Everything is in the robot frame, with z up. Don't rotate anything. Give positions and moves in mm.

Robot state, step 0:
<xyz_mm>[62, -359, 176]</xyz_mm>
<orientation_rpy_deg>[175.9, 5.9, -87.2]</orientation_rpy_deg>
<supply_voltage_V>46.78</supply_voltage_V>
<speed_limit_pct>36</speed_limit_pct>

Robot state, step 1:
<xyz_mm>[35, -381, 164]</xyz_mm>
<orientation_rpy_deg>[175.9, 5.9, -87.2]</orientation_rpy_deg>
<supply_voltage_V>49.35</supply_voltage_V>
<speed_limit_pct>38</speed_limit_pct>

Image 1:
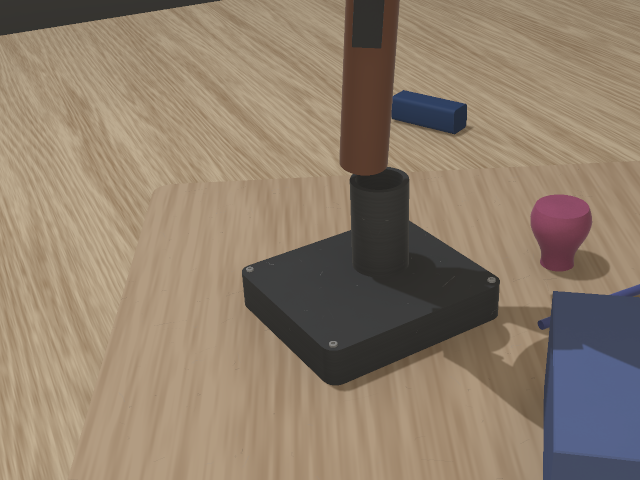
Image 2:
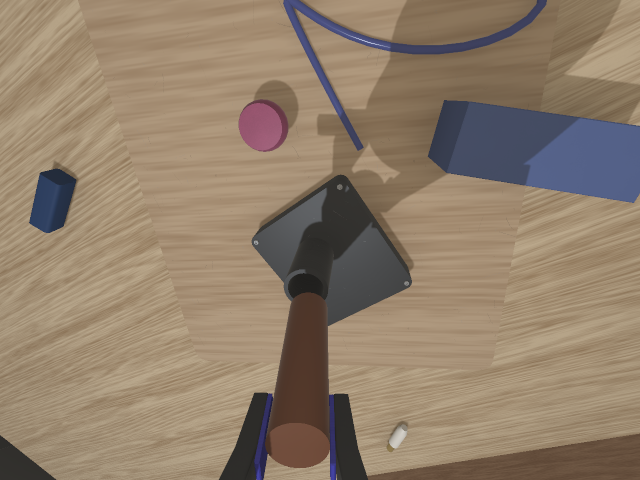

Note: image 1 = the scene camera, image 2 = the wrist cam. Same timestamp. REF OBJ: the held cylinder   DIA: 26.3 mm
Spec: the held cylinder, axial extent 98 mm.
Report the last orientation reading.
[175.9, 5.9, -87.2]
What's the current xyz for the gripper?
[35, -381, 164]
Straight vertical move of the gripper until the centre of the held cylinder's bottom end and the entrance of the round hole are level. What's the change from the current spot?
[0, 0, -12]
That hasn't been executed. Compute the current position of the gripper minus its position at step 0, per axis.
[-27, -22, -12]
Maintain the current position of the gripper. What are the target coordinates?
[35, -381, 164]
